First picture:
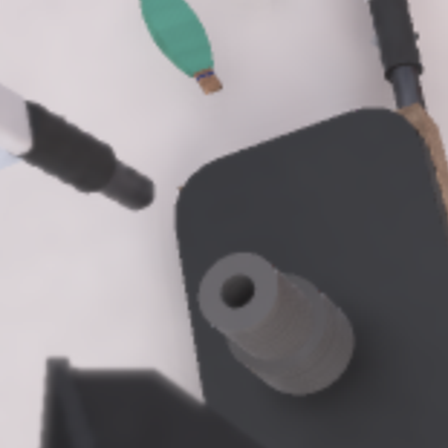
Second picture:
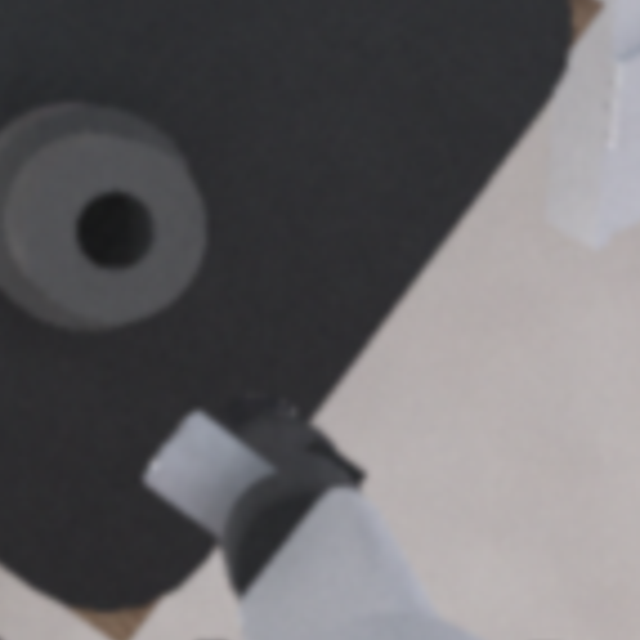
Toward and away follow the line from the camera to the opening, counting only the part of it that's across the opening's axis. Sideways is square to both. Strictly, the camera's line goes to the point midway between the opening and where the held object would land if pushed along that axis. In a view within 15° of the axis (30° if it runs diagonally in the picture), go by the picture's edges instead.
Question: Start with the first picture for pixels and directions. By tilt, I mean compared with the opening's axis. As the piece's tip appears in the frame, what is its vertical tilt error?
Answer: Tip tilted up
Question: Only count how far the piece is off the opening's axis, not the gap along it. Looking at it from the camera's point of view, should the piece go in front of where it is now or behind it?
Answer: behind
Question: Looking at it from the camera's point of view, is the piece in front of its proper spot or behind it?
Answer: front
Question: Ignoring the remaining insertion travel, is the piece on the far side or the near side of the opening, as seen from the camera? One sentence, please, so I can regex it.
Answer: It is on the near side.
